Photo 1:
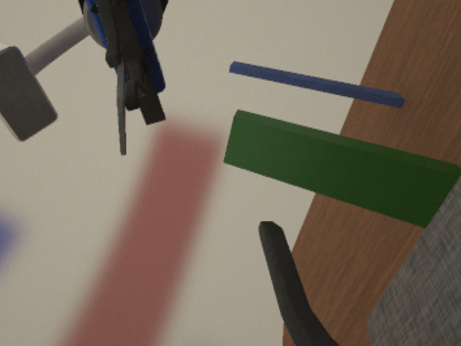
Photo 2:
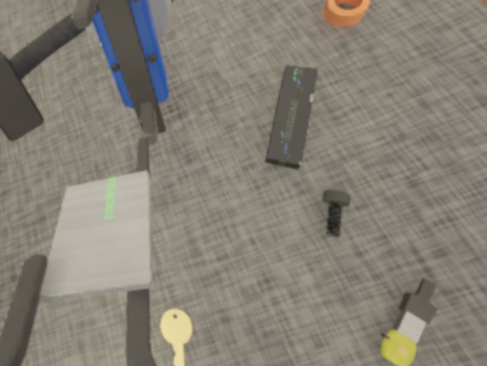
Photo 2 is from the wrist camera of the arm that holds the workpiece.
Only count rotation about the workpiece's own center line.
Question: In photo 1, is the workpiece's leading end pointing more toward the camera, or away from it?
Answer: toward
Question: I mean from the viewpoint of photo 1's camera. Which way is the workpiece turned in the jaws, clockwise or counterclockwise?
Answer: clockwise
